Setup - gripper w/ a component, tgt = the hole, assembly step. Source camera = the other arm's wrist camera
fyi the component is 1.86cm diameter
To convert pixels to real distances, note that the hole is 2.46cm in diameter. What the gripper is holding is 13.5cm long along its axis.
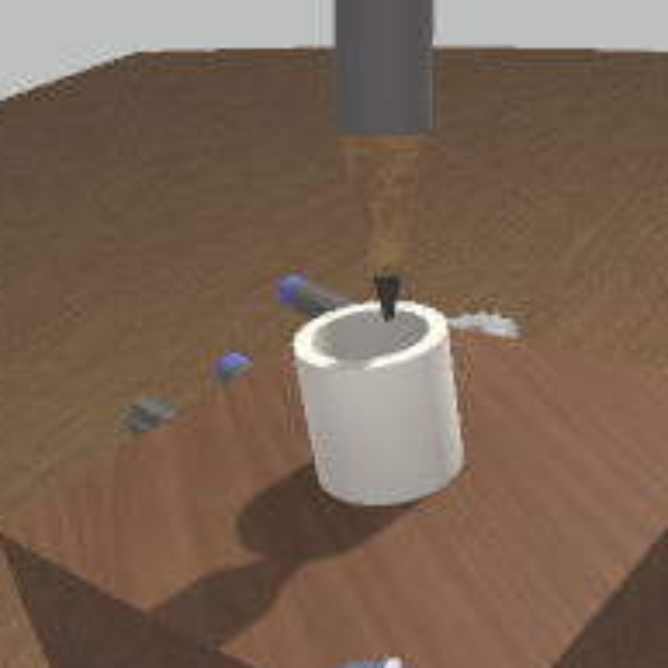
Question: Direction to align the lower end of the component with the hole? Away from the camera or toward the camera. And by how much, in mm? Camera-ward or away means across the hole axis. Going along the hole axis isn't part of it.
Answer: away, 6.5 mm

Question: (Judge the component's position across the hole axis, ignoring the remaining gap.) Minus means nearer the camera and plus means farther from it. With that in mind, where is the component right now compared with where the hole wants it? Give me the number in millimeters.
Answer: -6.5 mm

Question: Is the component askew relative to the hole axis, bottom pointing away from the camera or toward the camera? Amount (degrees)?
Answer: toward, 6°

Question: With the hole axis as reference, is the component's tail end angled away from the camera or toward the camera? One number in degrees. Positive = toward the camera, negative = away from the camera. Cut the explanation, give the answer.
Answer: -6

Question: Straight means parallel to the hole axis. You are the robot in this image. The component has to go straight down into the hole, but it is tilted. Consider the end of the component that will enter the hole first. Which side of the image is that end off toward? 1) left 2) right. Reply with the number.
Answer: 1

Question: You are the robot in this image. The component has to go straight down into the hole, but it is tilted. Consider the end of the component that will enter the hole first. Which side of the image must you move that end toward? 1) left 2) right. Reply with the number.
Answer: 2

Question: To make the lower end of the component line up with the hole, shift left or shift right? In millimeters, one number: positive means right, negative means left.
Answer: -4.2

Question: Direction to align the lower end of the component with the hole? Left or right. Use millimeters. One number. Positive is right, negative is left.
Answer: -4.2
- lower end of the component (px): (388, 319)
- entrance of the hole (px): (369, 333)
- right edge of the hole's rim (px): (428, 325)
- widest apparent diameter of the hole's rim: 119 px
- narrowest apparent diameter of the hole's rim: 49 px
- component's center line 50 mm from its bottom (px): (383, 63)
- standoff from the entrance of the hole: 5.2 mm
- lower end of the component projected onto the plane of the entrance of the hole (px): (391, 343)
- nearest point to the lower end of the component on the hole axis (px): (366, 309)
